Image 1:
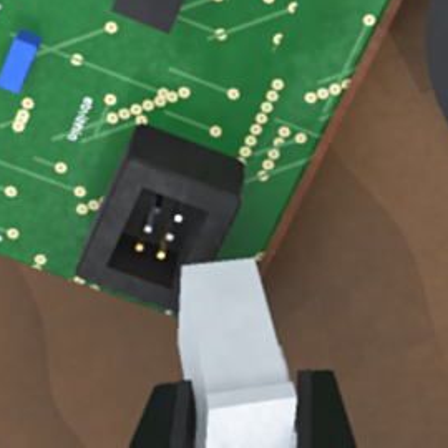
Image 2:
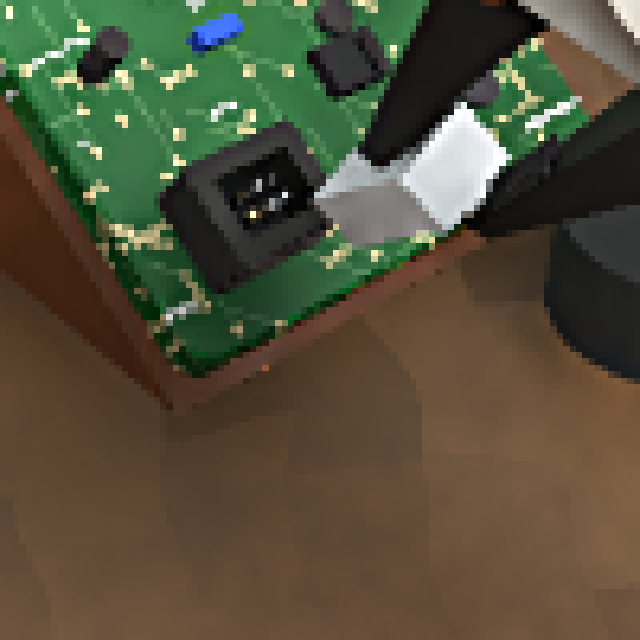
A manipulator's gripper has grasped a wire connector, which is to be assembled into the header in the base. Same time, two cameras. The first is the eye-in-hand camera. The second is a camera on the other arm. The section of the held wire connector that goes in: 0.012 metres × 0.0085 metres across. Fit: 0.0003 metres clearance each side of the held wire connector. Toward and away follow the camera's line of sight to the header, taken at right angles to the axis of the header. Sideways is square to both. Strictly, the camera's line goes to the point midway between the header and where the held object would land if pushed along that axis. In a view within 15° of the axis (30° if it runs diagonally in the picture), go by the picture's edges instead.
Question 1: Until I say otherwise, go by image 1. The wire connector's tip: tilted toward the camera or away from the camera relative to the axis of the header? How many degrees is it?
8° toward
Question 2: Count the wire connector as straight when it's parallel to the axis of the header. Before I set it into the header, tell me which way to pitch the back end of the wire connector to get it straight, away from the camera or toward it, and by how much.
Toward the camera by 8°
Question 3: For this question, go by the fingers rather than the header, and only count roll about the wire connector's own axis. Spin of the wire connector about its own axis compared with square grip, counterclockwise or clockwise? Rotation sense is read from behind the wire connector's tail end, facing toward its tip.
Clockwise
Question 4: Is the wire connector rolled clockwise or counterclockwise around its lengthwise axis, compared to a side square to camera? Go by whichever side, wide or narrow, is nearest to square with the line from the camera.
Clockwise
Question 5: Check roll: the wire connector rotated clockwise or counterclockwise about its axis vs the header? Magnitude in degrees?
20° counterclockwise
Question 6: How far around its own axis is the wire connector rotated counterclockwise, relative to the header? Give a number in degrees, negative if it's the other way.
+20
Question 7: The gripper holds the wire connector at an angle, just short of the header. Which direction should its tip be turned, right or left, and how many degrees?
Right, 15 degrees
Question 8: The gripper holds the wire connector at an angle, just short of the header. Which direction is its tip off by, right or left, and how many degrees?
Left, 15 degrees
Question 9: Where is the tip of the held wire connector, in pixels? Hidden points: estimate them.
(215,298)
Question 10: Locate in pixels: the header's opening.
(157,239)
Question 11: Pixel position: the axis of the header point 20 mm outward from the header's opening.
(135,336)
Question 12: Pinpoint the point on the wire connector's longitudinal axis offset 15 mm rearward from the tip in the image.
(237,397)
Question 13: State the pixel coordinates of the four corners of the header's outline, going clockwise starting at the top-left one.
(142,187), (209,212), (172,290), (105,266)
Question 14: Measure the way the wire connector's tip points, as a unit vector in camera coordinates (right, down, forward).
[-0.28, -0.47, 0.84]
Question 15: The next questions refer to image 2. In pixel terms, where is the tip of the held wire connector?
(359,191)
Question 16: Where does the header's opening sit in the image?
(267,191)
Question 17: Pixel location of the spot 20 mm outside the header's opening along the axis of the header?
(332,126)
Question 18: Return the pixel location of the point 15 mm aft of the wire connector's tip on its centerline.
(423,175)
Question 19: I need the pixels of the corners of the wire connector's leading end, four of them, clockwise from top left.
(364,136), (406,183), (353,248), (310,200)
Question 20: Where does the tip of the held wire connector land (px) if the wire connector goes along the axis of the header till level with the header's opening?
(317,230)
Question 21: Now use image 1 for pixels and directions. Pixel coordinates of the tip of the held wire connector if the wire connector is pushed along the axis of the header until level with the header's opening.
(222,240)
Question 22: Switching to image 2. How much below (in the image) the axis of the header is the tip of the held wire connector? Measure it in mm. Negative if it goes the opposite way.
+8.3
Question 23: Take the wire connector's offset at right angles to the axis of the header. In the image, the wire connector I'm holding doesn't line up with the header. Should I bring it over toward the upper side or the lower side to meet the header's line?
upper
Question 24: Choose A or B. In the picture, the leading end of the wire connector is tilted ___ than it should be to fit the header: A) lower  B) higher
B
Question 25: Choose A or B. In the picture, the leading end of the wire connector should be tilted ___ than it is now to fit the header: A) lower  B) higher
A
